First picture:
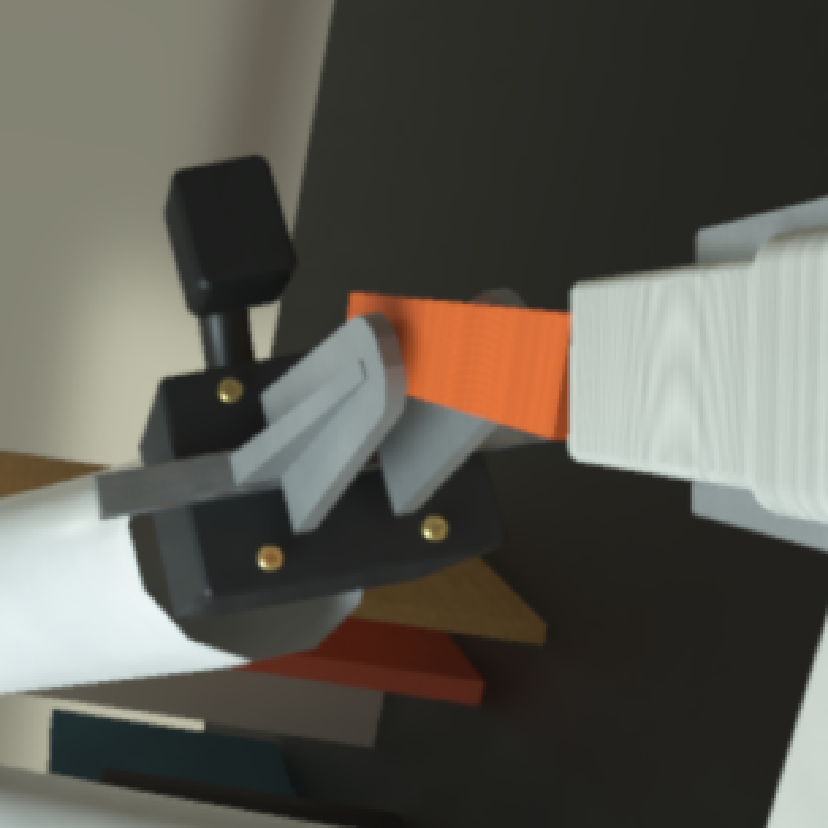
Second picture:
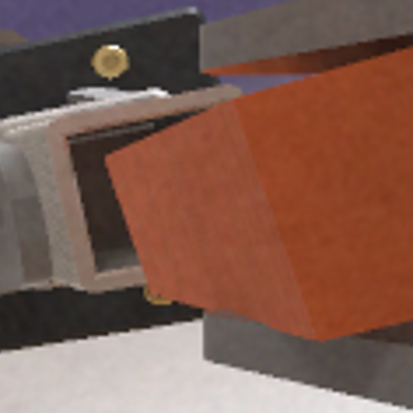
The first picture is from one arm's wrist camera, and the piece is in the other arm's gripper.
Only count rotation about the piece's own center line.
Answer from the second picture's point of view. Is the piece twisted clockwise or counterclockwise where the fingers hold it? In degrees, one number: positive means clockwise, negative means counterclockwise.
-16.3
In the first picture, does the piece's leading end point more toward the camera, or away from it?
toward
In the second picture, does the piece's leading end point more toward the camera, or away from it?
away
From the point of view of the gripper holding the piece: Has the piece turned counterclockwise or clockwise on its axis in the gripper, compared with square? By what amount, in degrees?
counterclockwise, 16.3°
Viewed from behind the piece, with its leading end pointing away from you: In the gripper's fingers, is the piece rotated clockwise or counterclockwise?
counterclockwise
